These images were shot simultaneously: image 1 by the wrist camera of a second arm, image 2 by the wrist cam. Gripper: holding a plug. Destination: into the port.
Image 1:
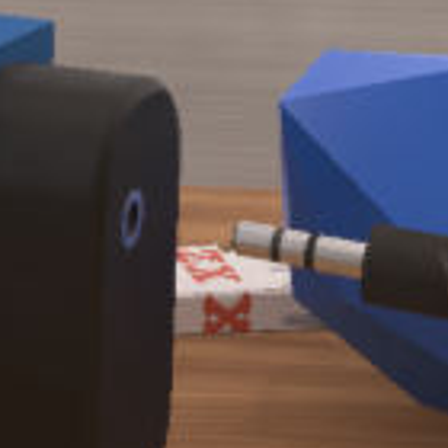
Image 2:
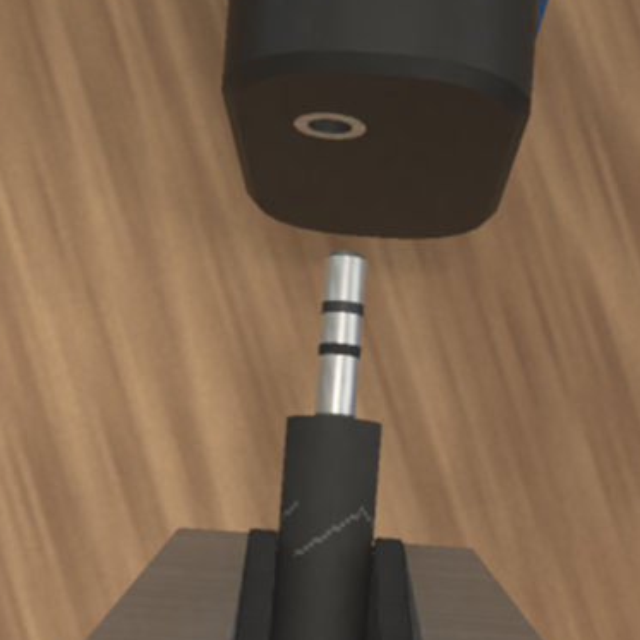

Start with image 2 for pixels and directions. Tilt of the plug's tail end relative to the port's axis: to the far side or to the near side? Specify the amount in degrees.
far side, 2°
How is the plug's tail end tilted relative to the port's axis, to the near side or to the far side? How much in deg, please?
far side, 2°
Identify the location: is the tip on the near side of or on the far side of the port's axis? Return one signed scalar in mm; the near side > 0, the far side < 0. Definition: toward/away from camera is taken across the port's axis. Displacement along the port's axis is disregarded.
-0.9
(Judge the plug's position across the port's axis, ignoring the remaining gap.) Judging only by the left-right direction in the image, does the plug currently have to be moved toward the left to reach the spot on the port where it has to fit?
Yes
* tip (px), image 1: [234, 237]
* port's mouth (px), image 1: [132, 218]
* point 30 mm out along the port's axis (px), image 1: [424, 263]
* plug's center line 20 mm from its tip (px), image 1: [431, 274]
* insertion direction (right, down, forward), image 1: [-0.91, -0.08, 0.40]
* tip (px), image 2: [346, 254]
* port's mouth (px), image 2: [330, 125]
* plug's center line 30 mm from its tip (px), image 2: [320, 612]
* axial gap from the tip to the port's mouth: 10.4 mm
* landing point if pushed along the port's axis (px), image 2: [355, 131]
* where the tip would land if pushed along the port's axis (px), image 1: [139, 222]
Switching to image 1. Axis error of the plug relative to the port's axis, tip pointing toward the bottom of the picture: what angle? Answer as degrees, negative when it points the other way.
-2
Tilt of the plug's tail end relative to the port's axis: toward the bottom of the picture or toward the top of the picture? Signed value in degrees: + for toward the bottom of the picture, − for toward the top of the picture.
2
